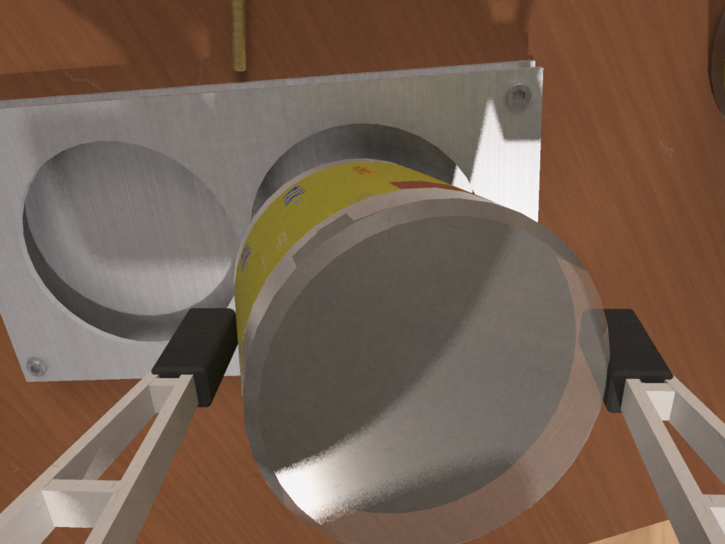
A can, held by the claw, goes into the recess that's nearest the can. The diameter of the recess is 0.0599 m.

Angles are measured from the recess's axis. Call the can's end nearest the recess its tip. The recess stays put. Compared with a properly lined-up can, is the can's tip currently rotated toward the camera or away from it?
The tip is rotated 13° away from the camera.
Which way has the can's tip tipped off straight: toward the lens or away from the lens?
Away from the lens, by 13°.
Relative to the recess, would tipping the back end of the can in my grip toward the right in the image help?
No
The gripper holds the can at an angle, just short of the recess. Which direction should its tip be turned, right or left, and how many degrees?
Right, 14 degrees
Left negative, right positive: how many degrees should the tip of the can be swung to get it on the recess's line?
14°
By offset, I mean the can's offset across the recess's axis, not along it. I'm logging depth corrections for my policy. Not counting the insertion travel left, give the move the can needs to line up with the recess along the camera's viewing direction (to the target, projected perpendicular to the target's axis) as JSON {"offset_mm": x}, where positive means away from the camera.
{"offset_mm": -1}
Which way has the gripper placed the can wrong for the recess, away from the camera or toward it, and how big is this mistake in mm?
Away from the camera, 1 mm.
